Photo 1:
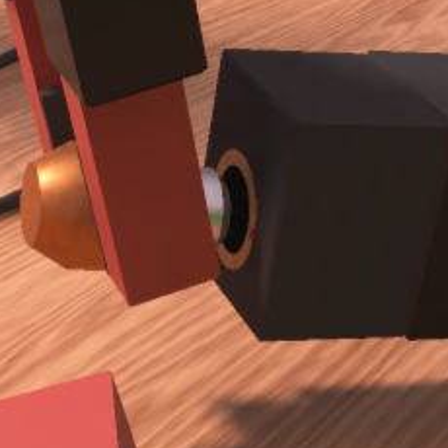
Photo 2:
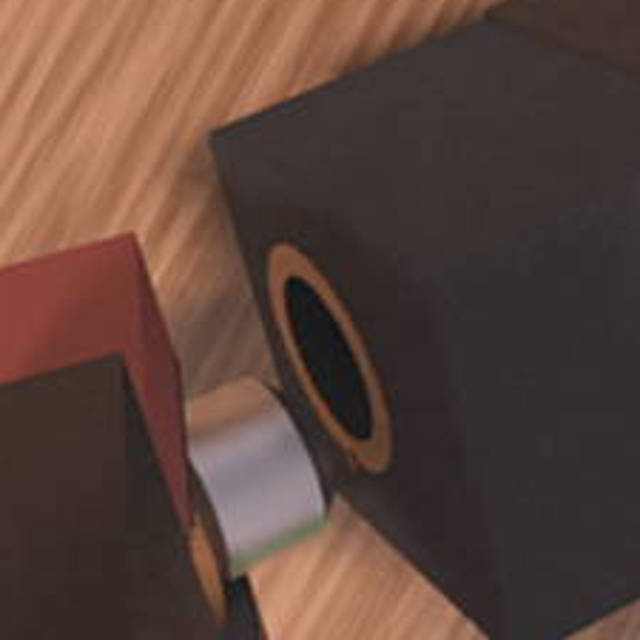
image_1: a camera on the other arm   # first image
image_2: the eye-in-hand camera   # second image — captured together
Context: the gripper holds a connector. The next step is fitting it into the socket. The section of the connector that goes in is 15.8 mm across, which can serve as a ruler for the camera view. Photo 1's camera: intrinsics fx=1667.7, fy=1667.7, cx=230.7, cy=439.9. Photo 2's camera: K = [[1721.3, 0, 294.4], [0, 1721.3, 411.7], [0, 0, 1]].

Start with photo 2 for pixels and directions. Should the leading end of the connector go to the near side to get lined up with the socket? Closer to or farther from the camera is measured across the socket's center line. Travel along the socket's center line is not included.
yes
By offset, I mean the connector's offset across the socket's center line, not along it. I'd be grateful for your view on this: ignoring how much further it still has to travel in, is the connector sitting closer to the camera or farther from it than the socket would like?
farther
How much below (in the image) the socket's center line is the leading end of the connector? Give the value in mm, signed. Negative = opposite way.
6.3
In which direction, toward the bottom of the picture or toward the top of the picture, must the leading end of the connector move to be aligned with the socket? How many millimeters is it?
up, 6.3 mm
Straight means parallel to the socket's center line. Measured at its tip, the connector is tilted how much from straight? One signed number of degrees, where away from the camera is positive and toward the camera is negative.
+2°
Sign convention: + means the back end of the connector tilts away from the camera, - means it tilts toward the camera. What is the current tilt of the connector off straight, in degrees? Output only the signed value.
-2
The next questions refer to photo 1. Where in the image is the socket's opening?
(232, 209)
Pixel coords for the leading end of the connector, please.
(219, 212)
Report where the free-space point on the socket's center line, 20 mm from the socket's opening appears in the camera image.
(130, 209)
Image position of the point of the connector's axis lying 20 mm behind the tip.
(114, 207)
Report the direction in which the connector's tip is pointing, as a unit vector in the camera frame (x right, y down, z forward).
[0.93, -0.01, 0.36]
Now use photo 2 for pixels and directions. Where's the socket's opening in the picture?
(327, 359)
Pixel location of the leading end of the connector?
(304, 447)
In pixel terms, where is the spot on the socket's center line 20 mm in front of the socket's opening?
(126, 452)
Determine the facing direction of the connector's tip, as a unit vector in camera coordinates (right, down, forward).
[0.87, -0.39, 0.30]
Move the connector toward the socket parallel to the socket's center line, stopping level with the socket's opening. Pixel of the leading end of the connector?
(353, 424)
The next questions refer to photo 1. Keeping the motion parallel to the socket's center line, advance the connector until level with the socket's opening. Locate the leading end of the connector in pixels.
(246, 212)
